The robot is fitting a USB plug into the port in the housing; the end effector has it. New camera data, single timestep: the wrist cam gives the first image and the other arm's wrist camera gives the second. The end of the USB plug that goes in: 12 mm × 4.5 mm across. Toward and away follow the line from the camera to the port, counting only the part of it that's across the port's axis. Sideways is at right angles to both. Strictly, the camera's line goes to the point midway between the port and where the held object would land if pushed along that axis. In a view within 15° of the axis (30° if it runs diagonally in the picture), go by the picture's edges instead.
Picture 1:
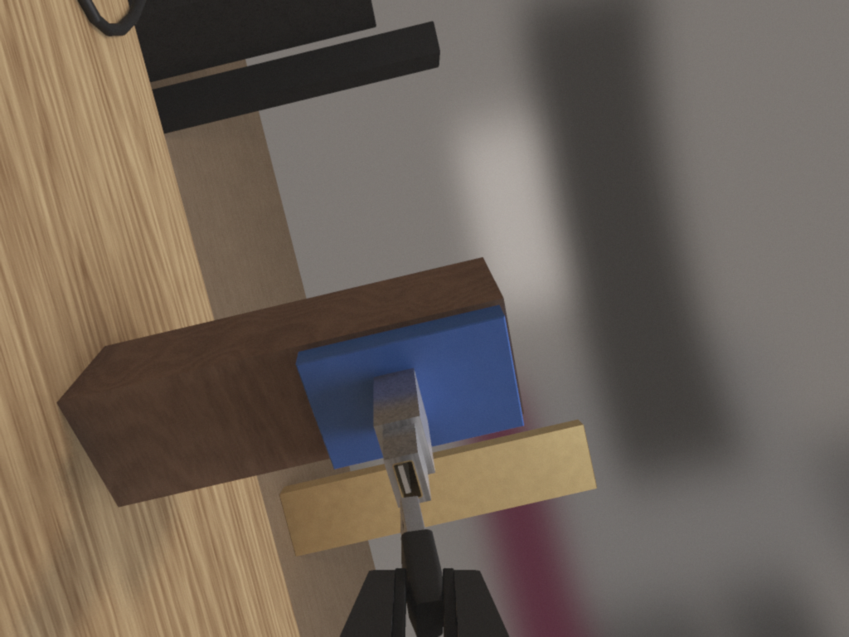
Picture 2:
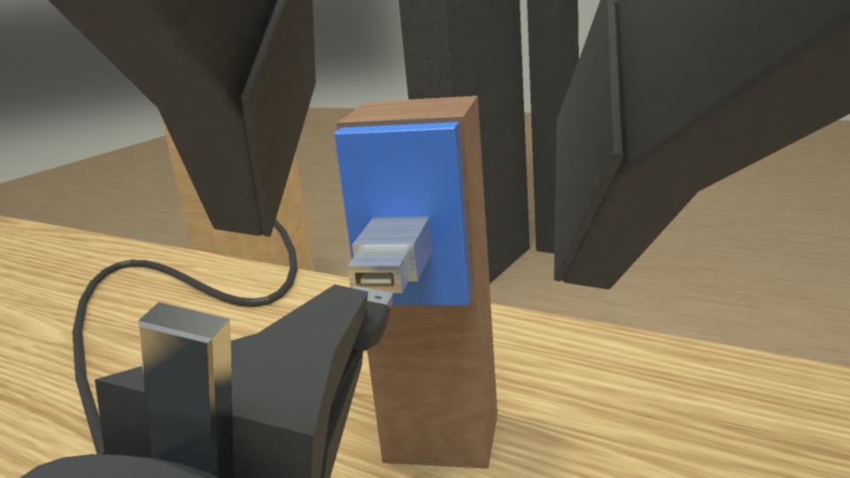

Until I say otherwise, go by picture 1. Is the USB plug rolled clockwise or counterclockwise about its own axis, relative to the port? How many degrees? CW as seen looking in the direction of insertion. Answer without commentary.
12° clockwise
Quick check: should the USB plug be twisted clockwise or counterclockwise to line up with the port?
counterclockwise
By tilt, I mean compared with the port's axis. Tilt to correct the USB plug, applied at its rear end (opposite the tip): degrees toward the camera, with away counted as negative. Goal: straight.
2°
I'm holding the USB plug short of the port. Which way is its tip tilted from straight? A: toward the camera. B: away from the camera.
A
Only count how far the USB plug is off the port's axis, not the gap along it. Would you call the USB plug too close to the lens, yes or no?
No
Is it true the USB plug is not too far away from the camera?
No
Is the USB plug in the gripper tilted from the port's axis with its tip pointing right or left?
left
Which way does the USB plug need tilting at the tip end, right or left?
Right
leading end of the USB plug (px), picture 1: (409, 514)
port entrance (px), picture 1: (407, 480)
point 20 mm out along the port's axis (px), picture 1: (412, 538)
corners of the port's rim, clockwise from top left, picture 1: (393, 465), (411, 460), (421, 496), (404, 500)
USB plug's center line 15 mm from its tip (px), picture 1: (418, 562)
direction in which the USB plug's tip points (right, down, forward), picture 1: [-0.17, -0.45, 0.88]
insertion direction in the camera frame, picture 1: [-0.08, -0.43, 0.90]
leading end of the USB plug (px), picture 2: (372, 295)
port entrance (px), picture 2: (374, 279)
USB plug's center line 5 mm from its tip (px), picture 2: (369, 302)
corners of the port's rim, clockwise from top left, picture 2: (354, 272), (393, 272), (394, 286), (356, 286)
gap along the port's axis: 10.0 mm
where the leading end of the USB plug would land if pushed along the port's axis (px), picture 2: (381, 281)
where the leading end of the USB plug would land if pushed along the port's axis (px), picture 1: (406, 487)
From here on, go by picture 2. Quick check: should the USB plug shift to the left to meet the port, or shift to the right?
It should shift to the left.
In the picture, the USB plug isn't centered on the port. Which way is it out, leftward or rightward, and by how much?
Rightward, 2.1 mm
